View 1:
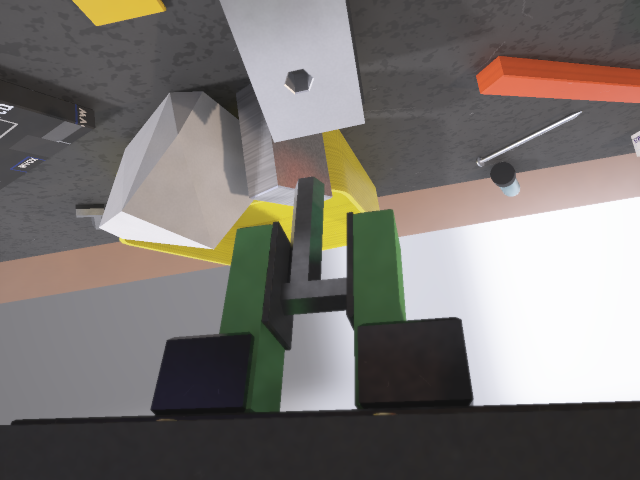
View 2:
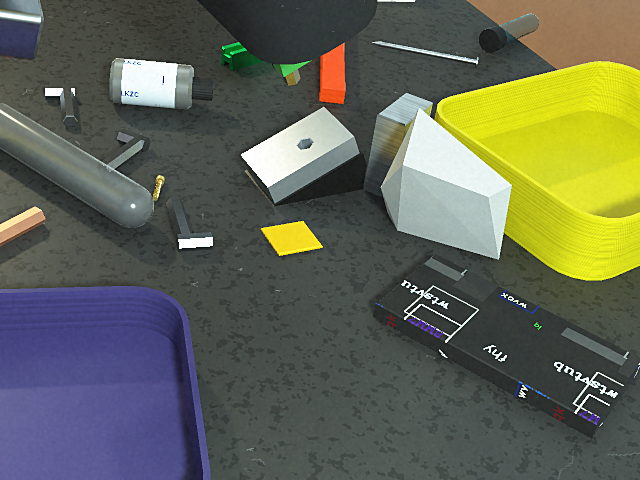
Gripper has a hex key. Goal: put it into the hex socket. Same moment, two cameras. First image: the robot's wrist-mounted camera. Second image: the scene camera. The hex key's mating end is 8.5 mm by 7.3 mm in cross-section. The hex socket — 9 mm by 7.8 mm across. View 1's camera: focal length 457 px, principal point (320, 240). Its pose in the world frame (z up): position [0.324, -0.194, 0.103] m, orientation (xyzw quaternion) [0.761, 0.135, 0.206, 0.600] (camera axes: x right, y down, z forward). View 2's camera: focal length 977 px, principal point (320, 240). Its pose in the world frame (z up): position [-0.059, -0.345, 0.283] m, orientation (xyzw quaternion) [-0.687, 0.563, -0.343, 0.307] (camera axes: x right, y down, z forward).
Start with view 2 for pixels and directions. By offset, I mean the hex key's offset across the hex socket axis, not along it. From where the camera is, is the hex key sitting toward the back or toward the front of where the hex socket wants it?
back
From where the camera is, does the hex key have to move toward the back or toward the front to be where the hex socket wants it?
front
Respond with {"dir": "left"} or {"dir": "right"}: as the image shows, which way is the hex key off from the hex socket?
{"dir": "right"}
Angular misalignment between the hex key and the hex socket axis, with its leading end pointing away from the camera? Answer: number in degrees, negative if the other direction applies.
6
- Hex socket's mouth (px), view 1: (298, 81)
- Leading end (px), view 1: (309, 184)
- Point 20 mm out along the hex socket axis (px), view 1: (302, 122)
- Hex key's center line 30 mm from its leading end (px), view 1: (303, 279)
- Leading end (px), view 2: (292, 80)
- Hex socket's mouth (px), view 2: (305, 143)
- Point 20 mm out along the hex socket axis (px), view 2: (294, 115)
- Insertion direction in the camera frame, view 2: [0.25, 0.65, 0.71]
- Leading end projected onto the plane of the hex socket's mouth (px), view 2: (313, 138)
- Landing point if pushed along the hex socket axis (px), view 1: (302, 94)
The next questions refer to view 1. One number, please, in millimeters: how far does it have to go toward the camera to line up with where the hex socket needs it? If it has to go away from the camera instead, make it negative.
+5.1 mm
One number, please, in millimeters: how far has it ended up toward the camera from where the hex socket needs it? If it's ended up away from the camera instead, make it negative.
-5.1 mm
